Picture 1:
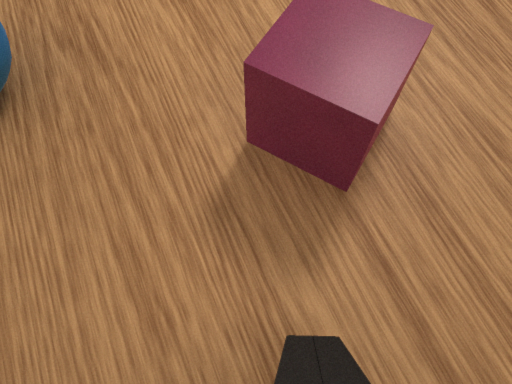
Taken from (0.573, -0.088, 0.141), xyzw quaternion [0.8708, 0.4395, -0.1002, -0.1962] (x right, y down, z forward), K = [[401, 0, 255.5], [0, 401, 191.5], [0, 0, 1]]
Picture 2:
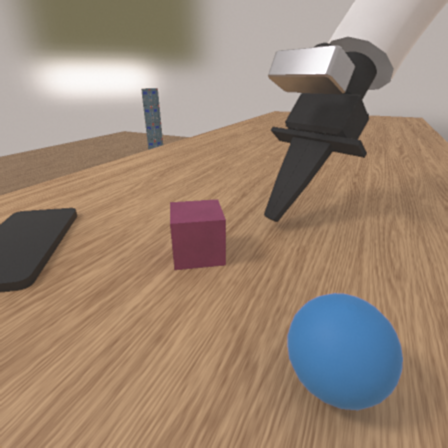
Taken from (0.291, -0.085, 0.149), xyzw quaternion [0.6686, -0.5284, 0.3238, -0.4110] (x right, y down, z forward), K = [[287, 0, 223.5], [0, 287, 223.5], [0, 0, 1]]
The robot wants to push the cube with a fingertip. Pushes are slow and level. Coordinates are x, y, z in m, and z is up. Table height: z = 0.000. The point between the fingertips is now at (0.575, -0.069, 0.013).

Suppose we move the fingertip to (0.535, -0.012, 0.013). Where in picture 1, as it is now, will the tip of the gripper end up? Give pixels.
(360, 157)

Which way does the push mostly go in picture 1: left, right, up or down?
up

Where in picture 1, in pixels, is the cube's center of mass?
(329, 90)

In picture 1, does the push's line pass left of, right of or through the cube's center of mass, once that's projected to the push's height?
Right of it

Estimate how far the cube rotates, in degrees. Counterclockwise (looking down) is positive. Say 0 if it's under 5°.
11
